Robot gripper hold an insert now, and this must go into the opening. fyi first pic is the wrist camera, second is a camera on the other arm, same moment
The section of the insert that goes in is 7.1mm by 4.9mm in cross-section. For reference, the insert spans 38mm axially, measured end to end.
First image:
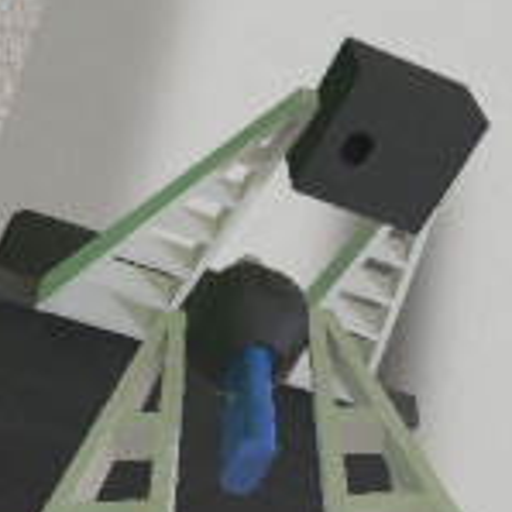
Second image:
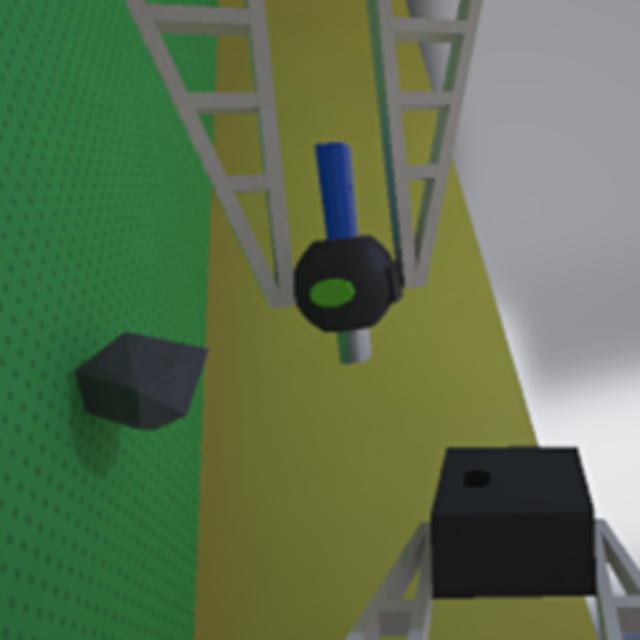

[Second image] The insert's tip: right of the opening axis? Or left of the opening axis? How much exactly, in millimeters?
22.0 mm left

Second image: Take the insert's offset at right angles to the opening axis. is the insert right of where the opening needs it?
no

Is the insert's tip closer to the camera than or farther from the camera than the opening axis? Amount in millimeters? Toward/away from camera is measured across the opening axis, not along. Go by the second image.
10.7 mm closer

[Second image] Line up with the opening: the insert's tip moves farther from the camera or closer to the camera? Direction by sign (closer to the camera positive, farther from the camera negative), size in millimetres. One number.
-10.7

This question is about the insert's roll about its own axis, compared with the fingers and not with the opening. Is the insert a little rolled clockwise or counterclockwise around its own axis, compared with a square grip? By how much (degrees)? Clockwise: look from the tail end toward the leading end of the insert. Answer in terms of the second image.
26 degrees clockwise

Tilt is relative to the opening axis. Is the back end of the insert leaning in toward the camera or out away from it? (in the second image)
away

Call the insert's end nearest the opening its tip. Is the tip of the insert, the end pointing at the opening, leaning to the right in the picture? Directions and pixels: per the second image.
Yes

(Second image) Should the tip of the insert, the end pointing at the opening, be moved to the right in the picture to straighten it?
No

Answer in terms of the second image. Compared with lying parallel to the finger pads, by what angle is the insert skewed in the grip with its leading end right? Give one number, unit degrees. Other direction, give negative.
0
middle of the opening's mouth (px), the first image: (356,149)
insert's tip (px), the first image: (245,271)
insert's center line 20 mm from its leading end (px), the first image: (246,360)
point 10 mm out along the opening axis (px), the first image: (366,179)
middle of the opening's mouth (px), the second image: (475,478)
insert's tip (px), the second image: (355,359)
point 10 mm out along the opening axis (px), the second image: (474,430)
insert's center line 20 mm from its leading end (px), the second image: (343,247)
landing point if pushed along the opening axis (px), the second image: (360,515)
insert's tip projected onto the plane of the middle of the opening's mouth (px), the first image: (235,170)
